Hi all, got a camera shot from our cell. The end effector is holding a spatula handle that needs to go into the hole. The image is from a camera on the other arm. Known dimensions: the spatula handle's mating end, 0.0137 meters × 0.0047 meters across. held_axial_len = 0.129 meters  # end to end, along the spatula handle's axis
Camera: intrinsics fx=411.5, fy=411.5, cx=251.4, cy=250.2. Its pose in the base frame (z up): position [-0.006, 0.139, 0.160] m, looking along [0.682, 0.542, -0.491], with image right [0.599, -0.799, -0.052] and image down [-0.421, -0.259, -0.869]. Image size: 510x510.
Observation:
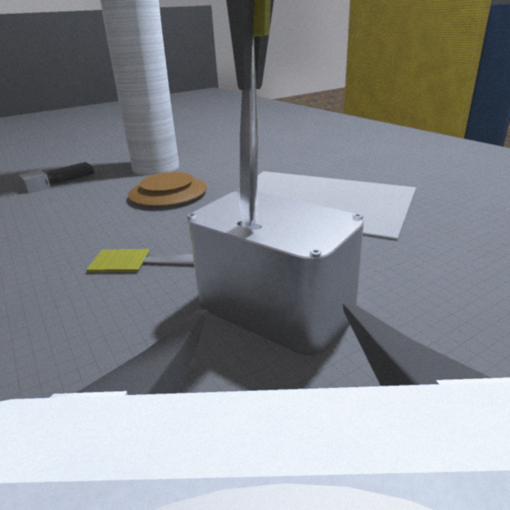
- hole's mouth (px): [249, 225]
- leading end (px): [248, 223]
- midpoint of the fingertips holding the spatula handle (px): [250, 89]
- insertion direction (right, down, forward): [0.05, 0.87, 0.49]
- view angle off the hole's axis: 64°
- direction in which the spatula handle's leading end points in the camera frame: [-0.01, 0.90, 0.43]
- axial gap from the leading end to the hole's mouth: 2.6 mm
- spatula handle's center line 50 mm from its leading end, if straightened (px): [242, 129]
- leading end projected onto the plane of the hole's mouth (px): [248, 227]
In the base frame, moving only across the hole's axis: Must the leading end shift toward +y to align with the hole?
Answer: yes
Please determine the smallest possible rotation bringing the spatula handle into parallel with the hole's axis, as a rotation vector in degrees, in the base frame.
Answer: [0, -5, 0]
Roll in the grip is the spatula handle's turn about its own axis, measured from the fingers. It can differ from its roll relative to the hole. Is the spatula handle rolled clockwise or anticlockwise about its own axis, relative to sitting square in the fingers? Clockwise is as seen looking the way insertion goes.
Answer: clockwise
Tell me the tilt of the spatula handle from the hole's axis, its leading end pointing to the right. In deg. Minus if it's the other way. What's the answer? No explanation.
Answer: -4
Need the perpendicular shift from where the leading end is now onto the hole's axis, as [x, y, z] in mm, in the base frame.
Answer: [2.5, 1.5, 0.0]
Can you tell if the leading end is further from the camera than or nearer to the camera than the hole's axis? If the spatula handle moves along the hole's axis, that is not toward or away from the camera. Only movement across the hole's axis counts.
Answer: nearer
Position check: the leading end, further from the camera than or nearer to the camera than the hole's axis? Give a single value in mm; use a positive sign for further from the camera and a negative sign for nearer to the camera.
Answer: -2.9
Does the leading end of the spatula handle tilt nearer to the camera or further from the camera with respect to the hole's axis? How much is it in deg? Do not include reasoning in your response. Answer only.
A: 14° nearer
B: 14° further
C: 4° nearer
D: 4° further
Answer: C
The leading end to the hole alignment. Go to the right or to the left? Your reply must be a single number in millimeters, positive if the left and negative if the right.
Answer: -0.4
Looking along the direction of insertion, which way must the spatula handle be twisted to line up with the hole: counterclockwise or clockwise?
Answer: counterclockwise
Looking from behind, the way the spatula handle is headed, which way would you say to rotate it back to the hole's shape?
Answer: Counterclockwise.
